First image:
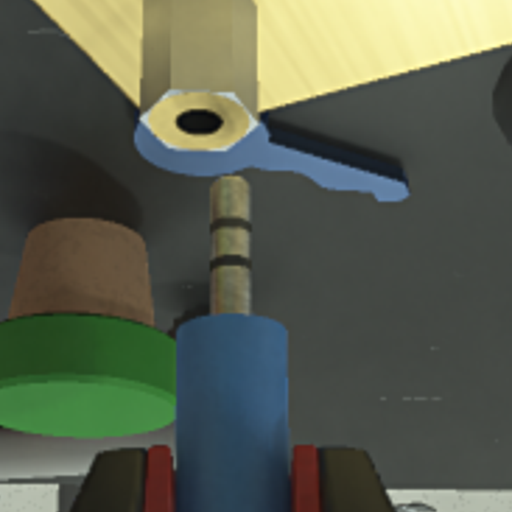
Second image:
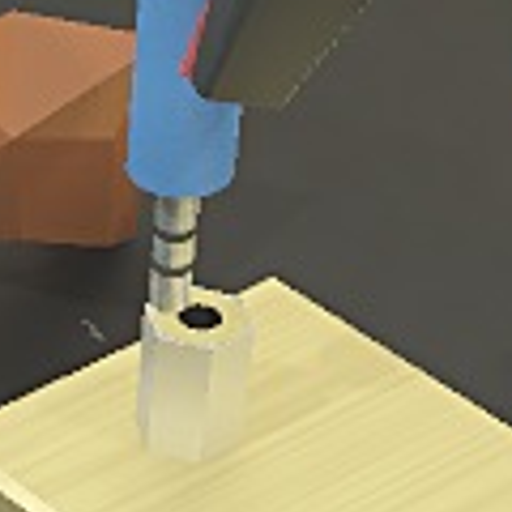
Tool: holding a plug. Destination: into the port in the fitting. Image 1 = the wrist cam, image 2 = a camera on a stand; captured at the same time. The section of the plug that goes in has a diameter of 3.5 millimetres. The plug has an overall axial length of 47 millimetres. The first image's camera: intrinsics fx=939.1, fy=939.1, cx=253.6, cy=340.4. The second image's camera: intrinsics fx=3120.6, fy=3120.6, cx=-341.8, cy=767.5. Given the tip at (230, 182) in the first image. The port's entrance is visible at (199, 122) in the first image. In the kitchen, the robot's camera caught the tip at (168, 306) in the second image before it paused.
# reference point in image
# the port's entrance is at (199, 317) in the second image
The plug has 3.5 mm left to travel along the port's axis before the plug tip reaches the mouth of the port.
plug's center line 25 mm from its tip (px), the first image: (232, 465)
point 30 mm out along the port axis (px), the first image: (196, 472)
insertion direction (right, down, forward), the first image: [-0.01, -0.94, 0.35]
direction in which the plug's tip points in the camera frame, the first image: [-0.01, -0.94, 0.34]
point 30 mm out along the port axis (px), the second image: (232, 14)
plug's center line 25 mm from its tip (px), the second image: (190, 53)
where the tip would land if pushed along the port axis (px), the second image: (165, 339)
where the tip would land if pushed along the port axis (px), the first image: (230, 147)
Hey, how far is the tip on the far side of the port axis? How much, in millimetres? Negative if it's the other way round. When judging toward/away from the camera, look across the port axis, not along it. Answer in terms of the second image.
-3.8
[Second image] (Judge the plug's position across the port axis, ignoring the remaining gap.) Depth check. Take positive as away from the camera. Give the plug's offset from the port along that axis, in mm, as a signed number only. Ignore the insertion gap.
-3.8
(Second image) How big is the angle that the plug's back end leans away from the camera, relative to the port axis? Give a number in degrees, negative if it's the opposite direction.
0
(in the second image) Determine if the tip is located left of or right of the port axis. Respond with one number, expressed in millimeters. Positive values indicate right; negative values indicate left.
-2.8
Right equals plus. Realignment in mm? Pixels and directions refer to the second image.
2.8 mm
